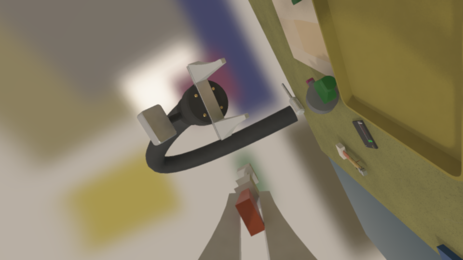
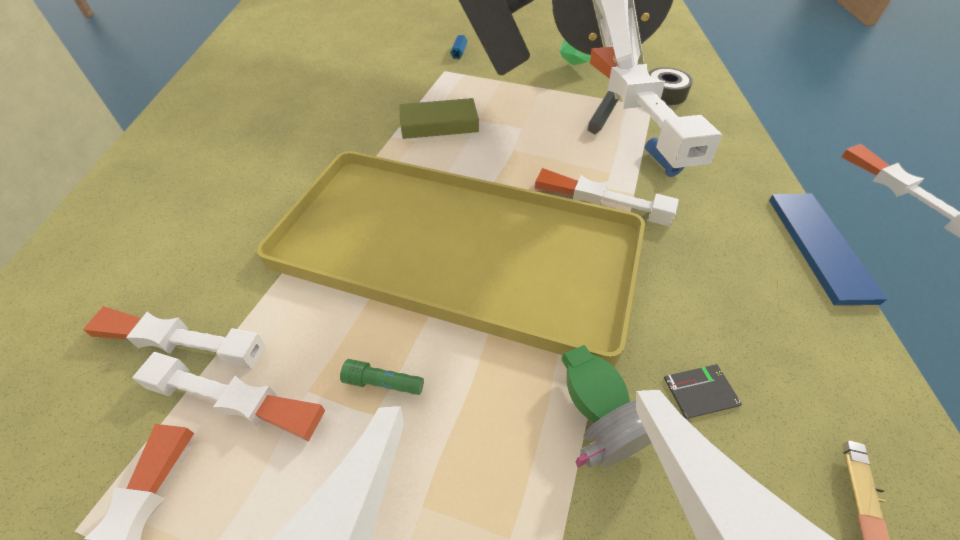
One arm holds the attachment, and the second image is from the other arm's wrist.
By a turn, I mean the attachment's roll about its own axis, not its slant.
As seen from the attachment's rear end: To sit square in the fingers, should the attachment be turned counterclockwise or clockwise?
clockwise
